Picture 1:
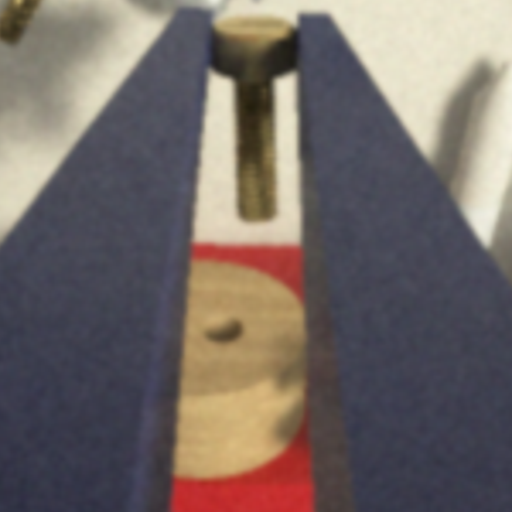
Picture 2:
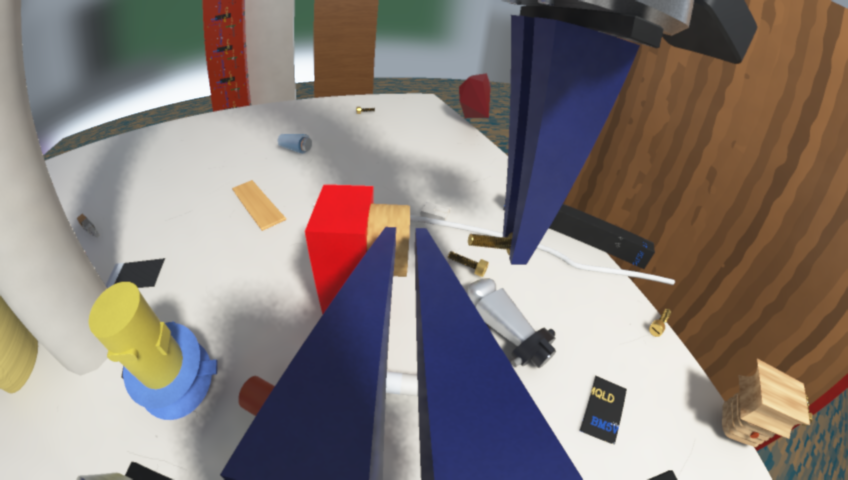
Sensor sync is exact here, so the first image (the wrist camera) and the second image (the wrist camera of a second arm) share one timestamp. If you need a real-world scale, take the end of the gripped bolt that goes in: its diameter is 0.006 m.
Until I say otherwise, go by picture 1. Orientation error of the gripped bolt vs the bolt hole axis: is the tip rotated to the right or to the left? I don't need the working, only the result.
right
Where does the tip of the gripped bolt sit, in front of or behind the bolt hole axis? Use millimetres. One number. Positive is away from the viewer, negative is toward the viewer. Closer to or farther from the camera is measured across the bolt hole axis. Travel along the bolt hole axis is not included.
-8.8
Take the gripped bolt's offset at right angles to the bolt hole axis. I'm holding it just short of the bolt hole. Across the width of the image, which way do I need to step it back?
To the left.
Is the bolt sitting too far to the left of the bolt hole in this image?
No
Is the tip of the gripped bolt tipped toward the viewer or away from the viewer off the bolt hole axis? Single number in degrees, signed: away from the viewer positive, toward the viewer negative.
-7
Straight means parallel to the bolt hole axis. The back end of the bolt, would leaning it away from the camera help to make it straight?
No
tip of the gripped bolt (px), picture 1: [257, 215]
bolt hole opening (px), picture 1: [222, 329]
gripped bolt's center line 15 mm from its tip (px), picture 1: [254, 114]
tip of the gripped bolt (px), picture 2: [469, 239]
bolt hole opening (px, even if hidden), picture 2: [407, 243]
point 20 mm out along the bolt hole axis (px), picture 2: [449, 245]
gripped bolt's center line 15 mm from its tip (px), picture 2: [499, 242]
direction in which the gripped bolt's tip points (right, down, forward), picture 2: [-0.97, -0.11, -0.22]
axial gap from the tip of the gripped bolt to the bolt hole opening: 27.9 mm
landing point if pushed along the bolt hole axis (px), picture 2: [409, 237]
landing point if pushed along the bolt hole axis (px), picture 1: [255, 365]
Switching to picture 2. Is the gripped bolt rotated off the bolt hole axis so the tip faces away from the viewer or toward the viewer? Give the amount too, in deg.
6 degrees toward
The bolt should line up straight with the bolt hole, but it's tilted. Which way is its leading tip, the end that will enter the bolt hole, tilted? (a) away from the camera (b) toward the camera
b
